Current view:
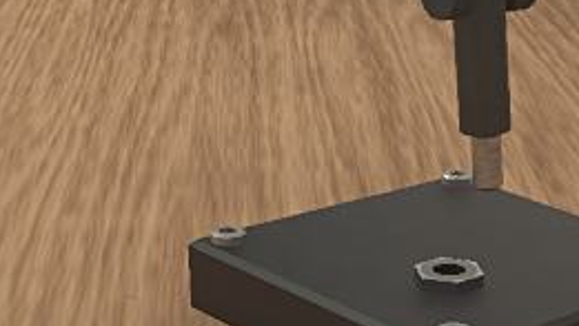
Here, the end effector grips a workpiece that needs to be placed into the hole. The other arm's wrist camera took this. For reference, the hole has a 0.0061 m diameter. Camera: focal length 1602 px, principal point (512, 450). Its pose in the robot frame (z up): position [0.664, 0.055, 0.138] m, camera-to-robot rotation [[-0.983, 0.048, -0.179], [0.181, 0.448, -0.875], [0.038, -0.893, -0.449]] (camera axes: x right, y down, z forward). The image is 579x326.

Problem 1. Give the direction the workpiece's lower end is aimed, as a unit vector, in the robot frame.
[-0.09, -0.03, -1.00]
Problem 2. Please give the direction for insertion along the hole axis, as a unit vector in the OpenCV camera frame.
[-0.04, 0.89, 0.45]
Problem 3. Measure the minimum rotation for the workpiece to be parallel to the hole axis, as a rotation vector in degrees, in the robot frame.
[2, -5, 0]
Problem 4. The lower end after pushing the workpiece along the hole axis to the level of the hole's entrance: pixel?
(486, 258)
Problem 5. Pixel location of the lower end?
(488, 187)
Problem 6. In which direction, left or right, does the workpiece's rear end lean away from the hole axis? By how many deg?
4.8 degrees left
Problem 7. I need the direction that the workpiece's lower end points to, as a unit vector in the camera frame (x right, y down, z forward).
[0.04, 0.87, 0.49]
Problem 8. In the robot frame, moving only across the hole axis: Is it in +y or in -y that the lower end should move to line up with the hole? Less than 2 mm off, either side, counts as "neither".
+y
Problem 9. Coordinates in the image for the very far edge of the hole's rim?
(449, 263)
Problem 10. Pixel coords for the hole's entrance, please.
(449, 269)
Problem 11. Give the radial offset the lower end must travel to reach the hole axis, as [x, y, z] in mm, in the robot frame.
[7.8, 5.4, 0.0]
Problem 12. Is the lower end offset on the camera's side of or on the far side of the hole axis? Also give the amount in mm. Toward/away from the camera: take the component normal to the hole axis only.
7 mm to the far side
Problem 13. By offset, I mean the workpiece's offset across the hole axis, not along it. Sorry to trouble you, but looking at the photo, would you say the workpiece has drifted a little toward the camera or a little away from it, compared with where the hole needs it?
away
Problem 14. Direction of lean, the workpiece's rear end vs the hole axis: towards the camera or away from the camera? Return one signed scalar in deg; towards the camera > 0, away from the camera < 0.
2.3
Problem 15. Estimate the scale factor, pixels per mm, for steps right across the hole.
5.5
